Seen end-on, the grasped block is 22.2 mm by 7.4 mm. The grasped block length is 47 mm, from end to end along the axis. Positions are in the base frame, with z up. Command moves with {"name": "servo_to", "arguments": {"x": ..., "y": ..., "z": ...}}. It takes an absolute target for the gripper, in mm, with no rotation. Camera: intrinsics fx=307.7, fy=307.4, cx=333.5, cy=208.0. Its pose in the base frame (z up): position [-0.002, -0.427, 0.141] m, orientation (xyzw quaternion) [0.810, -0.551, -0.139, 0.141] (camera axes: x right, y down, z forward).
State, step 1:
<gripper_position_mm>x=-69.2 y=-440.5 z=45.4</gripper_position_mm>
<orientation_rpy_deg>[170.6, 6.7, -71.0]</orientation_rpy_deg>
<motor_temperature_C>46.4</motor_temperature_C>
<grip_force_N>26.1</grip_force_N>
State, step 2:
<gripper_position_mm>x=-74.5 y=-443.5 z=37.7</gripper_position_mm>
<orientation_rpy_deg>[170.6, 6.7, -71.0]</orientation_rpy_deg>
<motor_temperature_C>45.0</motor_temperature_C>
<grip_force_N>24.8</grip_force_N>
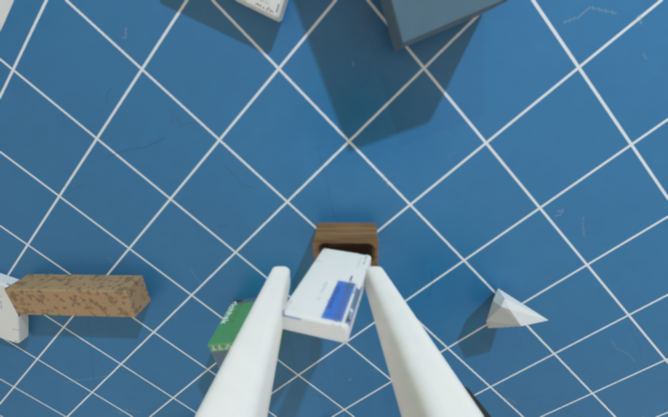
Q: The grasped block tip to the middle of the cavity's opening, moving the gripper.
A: {"name": "servo_to", "arguments": {"x": -75.0, "y": -443.2, "z": 33.8}}
